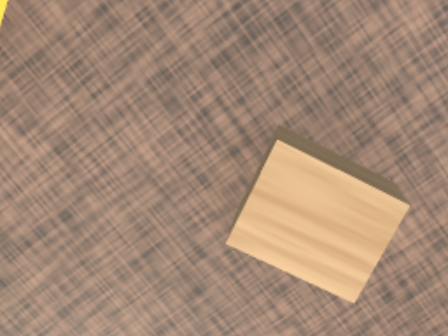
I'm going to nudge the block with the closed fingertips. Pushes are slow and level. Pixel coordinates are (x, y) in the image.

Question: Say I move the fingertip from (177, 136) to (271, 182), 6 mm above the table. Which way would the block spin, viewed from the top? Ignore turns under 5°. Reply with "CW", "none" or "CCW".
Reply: none

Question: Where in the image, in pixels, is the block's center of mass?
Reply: (315, 210)

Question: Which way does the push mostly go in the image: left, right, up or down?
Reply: right
